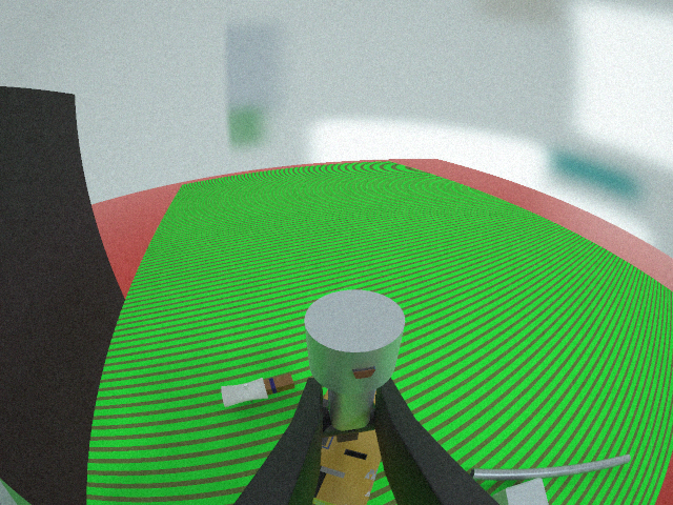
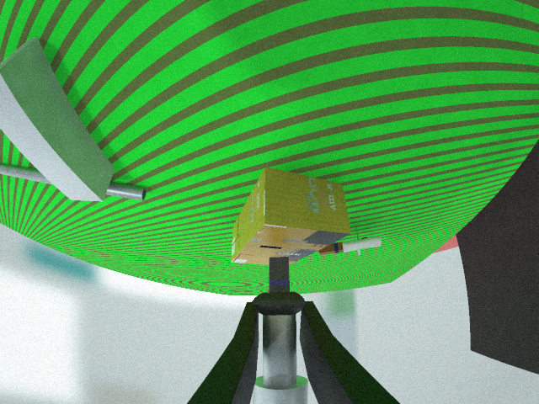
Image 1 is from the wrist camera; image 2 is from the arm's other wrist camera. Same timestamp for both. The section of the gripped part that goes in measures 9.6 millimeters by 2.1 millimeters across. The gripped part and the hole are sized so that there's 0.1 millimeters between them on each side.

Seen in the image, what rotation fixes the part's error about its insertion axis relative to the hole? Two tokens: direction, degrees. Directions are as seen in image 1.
clockwise 27

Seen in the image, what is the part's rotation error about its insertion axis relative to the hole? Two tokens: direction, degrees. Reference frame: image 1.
anticlockwise 27

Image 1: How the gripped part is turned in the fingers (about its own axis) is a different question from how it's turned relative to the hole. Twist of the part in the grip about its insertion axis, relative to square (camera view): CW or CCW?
CCW

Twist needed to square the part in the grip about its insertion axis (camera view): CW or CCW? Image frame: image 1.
CW

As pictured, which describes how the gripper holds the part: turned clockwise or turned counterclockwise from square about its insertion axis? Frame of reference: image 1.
It's held turned counterclockwise from square.

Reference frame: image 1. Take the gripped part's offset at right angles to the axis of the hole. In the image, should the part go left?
No

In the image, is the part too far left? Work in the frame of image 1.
Yes

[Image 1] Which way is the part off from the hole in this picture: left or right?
left

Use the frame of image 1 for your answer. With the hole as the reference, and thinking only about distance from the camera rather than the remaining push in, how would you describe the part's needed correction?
Closer to the camera

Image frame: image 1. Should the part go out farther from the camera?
No
